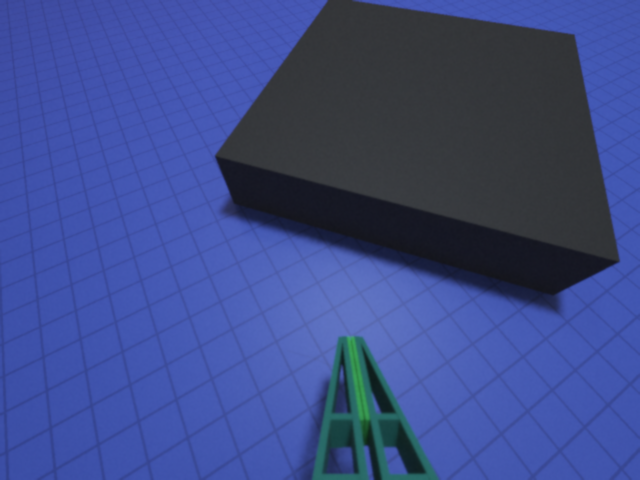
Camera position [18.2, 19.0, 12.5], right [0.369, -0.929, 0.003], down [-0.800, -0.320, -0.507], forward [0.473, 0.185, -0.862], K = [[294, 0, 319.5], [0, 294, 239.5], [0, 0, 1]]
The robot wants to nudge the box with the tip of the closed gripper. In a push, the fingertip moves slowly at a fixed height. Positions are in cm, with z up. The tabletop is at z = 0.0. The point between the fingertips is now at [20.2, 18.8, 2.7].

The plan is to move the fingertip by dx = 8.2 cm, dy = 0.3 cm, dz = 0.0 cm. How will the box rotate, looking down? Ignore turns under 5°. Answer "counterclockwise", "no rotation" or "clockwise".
no rotation

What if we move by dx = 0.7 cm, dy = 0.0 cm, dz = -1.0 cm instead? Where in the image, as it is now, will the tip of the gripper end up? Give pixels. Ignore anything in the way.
[353, 333]

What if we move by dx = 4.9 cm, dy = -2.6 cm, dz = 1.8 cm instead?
[477, 222]

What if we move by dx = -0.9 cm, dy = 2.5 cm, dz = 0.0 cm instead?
[265, 343]

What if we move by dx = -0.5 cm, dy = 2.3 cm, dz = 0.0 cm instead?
[277, 332]
